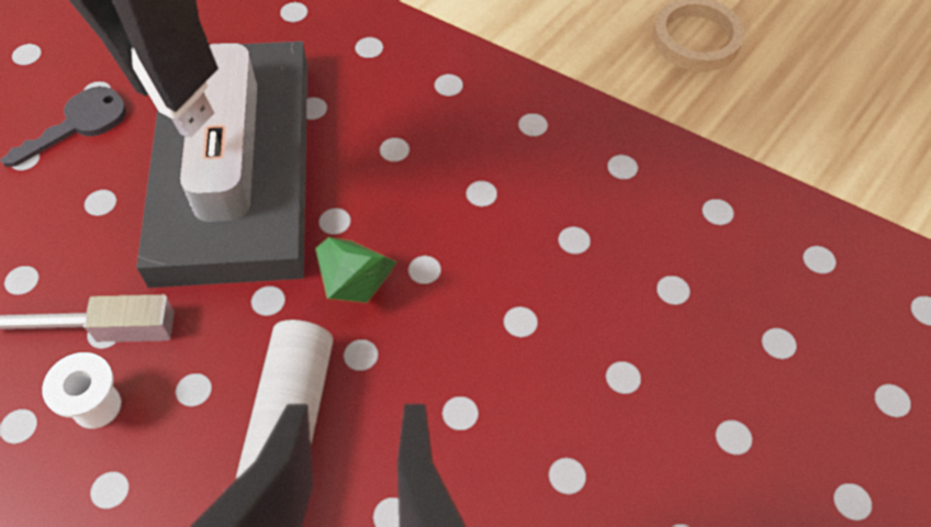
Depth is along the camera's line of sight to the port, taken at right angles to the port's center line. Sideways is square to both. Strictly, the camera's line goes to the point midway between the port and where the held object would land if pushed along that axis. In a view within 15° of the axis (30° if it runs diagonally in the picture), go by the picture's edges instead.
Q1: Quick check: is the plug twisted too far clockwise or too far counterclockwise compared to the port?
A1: clockwise
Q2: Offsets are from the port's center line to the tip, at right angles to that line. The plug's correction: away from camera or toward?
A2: Away from the camera.
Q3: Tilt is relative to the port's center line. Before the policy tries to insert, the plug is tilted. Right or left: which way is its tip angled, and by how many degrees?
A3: Right, 6 degrees
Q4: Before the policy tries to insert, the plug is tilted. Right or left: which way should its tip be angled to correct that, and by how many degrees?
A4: Left, 6 degrees
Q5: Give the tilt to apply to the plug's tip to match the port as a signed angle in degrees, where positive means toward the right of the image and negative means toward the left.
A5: -6°
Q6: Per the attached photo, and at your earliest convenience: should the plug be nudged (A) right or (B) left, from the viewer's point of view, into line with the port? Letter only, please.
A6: A
